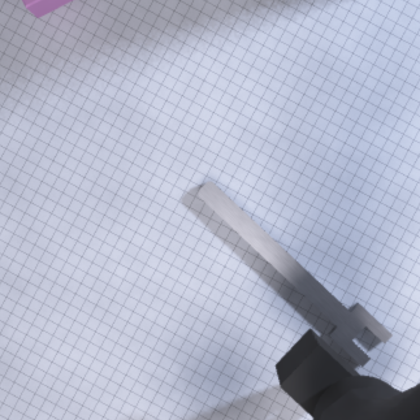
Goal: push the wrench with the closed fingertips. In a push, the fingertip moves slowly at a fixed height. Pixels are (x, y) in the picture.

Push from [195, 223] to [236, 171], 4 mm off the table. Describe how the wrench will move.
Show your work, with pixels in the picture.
In the picture, it goes mostly up.
The center of mass is at [297, 275].
The push's line passes left of the center of mass.
Pushing up, left of the center of mass, turns it clockwise.
Answer: It slides, and turns clockwise by about 20° (seen from above).
